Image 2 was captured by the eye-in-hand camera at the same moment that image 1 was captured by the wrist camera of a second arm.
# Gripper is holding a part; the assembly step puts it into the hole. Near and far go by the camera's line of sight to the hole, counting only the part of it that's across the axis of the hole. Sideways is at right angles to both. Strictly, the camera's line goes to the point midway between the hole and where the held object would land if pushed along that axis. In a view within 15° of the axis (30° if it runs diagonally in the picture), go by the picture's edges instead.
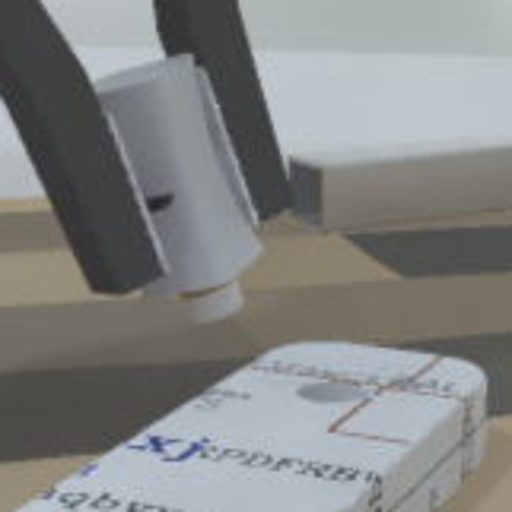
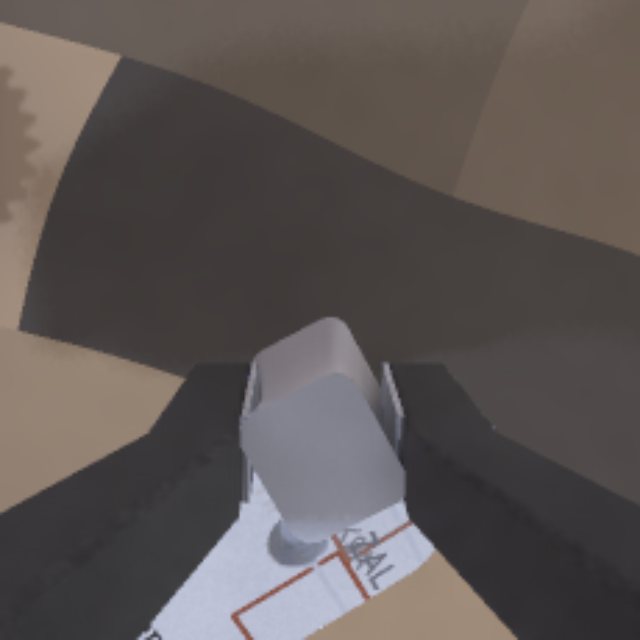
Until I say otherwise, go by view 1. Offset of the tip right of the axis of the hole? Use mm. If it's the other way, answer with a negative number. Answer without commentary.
-15.6
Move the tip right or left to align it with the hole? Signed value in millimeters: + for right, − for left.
+15.6
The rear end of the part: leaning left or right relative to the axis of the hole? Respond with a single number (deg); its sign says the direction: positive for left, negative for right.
+19
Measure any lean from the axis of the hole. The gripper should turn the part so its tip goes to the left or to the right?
So the tip goes to the left.
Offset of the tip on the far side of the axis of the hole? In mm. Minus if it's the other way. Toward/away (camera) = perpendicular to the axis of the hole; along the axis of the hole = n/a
+22.5
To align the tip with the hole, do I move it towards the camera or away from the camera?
towards
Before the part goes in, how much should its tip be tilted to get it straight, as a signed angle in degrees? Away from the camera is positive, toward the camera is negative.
-3°
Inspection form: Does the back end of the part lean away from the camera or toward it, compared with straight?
The back end leans 3° toward the camera.
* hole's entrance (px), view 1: (332, 391)
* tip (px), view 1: (216, 311)
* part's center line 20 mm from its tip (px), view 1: (169, 181)
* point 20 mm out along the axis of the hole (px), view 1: (334, 240)
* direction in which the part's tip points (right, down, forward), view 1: [0.31, 0.91, 0.27]
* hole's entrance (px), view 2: (298, 540)
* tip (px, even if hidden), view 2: (319, 375)
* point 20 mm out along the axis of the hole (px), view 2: (342, 617)
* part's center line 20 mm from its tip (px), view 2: (321, 417)
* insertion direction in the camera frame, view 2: [-0.29, -0.39, 0.88]
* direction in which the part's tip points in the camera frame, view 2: [0.00, -0.25, 0.97]
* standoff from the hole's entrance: 4.3 mm
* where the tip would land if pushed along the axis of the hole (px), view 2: (310, 363)
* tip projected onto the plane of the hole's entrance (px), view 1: (216, 340)
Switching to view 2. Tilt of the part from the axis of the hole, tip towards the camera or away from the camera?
away
